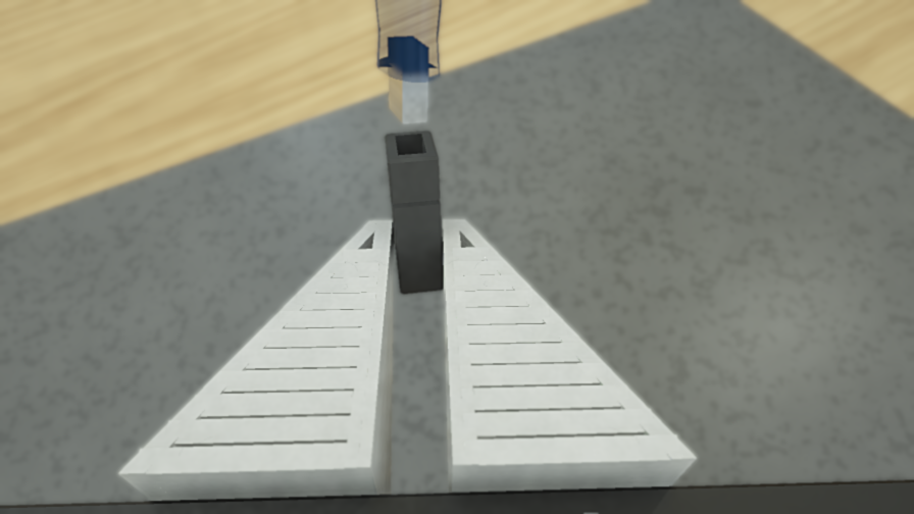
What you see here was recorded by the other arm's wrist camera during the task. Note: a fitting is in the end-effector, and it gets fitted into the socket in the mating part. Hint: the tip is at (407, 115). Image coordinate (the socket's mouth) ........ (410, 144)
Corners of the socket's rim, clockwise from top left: (394, 135), (421, 133), (426, 152), (397, 155)
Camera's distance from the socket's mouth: 8.8 cm
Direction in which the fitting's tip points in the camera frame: [-0.04, 0.85, 0.53]
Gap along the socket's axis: 8 mm
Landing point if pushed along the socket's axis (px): (411, 174)
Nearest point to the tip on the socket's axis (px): (406, 89)
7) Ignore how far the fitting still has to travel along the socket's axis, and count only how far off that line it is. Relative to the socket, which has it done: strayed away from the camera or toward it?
toward
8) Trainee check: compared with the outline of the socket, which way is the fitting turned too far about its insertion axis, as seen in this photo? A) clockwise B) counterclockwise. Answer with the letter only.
B
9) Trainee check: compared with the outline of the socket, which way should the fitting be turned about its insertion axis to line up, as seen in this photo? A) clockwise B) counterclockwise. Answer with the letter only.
A
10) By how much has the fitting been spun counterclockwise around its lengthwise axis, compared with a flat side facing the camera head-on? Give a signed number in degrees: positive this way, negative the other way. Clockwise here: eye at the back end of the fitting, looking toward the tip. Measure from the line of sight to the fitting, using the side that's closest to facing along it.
17
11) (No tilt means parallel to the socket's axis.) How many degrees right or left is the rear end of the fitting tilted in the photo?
4° right.
